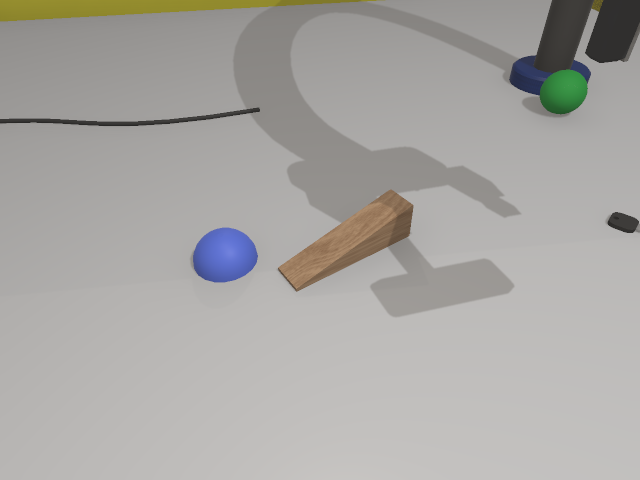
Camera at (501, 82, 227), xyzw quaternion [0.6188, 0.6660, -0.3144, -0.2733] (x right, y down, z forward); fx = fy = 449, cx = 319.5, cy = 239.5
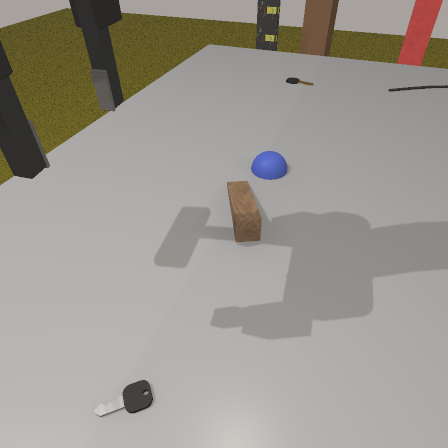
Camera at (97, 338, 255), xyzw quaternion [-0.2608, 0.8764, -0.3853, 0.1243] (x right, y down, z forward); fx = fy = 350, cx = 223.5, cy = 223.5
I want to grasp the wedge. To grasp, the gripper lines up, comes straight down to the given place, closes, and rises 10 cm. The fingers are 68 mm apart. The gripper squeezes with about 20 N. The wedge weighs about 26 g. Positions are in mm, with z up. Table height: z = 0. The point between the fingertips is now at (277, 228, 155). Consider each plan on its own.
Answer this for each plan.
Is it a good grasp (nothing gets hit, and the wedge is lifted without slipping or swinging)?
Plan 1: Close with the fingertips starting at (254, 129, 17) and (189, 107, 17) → No.
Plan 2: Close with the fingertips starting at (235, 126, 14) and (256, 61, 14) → No.
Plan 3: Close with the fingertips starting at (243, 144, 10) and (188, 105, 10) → No.
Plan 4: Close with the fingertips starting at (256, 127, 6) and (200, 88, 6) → Yes.
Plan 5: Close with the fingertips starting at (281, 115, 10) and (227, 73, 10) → Yes.
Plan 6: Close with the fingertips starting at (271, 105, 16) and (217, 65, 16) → Yes.
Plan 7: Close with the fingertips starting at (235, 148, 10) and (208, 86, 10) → No.
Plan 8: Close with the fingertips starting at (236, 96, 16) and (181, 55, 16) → No.
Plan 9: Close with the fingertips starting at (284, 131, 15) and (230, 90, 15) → No.
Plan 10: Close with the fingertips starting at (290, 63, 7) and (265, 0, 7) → No.
